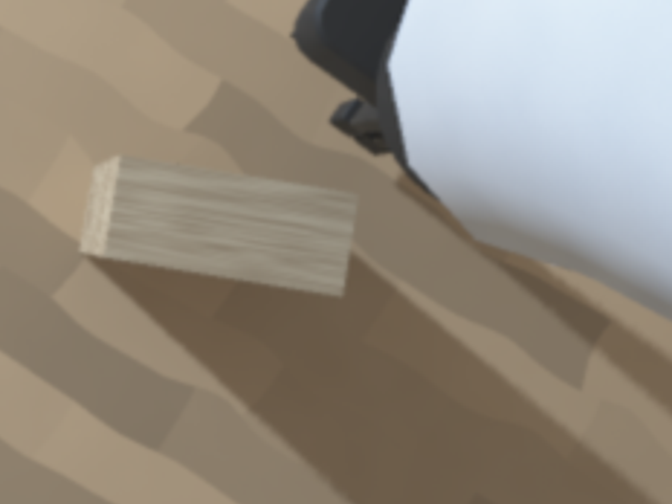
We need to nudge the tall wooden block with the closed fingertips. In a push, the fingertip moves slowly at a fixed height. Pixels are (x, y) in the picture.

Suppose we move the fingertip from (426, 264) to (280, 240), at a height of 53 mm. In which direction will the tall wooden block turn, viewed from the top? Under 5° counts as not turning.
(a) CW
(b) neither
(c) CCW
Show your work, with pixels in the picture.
In the picture, it goes mostly left.
The center of mass is at (205, 225).
The push's line passes through the center of mass.
Pushing left, through the center of mass, slides it with almost no turn.
Answer: b
